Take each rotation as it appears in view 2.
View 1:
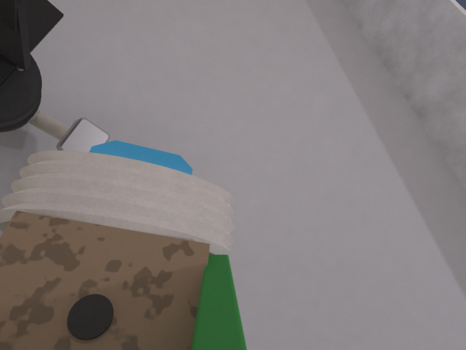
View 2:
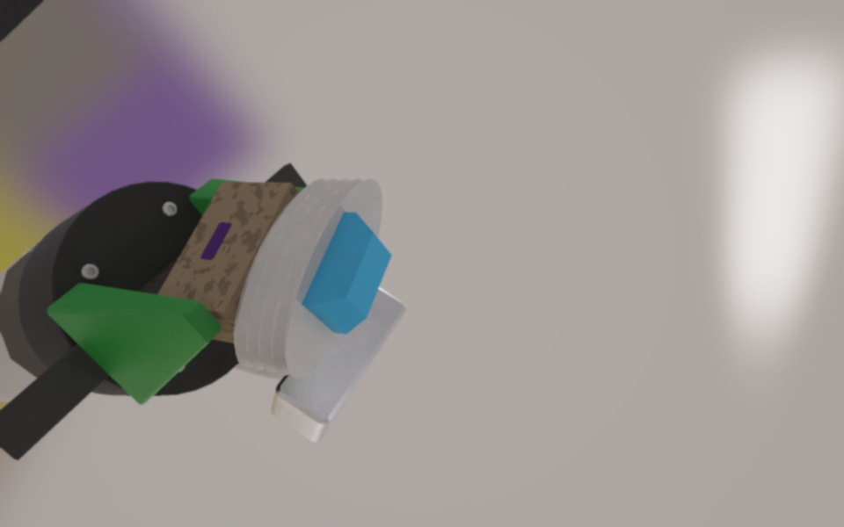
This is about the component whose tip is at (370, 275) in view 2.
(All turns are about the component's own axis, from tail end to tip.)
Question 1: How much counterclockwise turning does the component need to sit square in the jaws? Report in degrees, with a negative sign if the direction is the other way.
-19
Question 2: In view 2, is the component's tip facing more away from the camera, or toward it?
Toward
